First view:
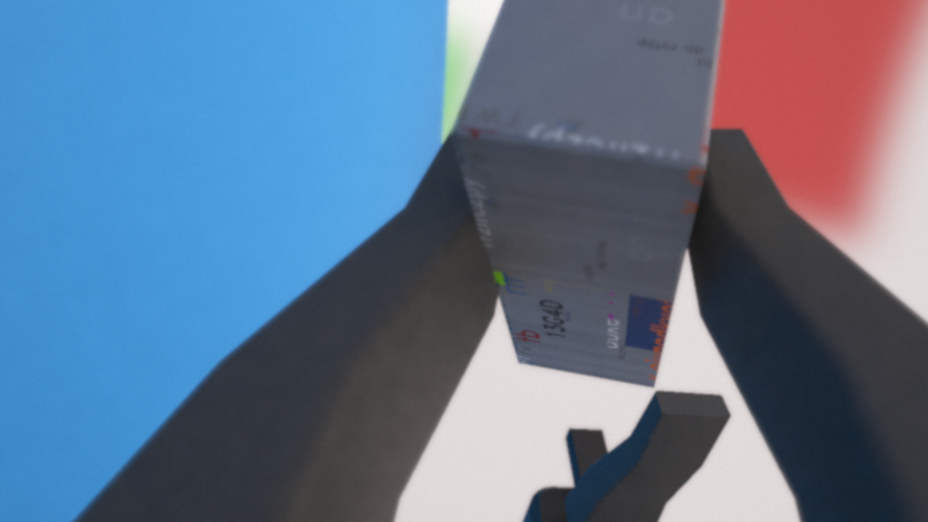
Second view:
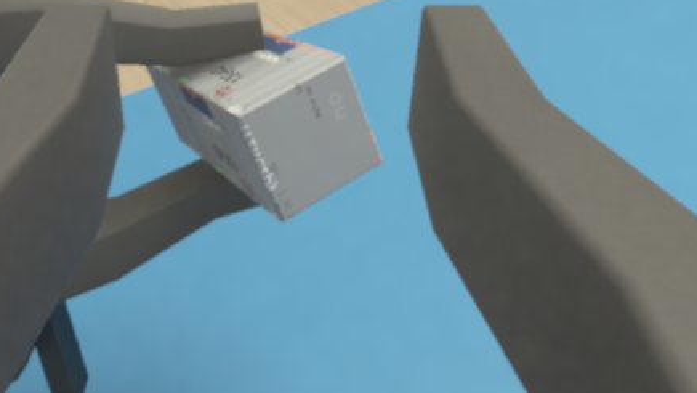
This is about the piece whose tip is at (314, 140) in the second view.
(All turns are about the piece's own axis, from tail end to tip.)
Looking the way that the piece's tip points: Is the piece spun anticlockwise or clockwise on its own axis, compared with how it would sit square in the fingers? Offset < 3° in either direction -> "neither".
Clockwise
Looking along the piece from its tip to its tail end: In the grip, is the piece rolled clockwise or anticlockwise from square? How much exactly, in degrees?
Anticlockwise, 11°
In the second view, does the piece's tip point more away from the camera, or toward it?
Toward
